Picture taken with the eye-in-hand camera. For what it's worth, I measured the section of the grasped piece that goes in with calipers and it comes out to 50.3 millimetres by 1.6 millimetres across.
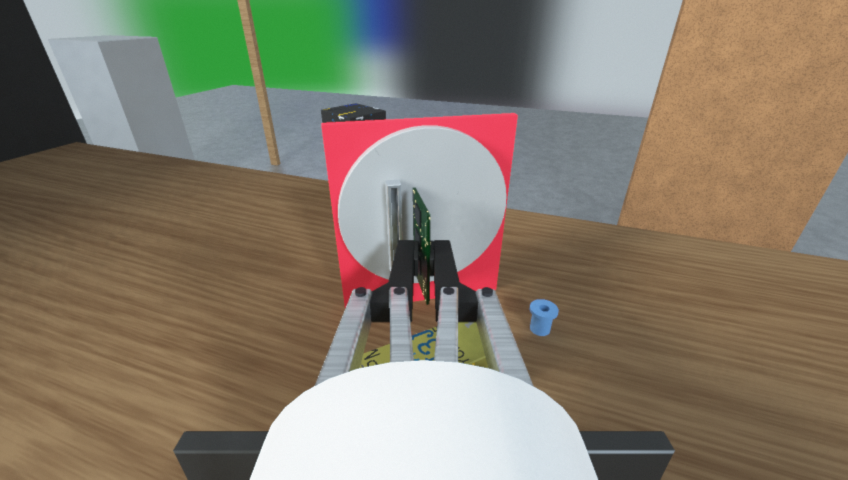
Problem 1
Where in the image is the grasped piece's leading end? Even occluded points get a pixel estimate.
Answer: (414, 230)
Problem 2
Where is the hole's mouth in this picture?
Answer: (395, 232)
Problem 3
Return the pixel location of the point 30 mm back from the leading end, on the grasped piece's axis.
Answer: (427, 260)
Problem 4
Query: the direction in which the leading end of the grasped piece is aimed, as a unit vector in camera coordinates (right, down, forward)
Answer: [-0.22, -0.49, 0.84]
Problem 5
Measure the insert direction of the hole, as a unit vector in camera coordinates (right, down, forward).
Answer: [-0.22, -0.50, 0.84]
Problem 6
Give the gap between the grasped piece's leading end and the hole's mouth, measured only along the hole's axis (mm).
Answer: 4 mm
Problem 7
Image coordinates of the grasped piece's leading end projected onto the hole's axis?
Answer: (397, 236)
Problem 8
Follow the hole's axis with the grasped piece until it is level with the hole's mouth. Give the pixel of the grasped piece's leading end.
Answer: (413, 227)
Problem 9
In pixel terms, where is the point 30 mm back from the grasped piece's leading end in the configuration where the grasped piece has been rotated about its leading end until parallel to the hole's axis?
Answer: (427, 261)
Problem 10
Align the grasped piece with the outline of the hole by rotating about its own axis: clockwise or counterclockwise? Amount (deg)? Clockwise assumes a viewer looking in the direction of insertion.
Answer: 0 degrees
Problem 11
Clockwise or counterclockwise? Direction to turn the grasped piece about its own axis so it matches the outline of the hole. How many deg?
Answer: 0 degrees
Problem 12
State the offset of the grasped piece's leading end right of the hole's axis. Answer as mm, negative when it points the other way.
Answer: 10
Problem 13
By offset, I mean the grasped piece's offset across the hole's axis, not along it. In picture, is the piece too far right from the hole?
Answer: Yes
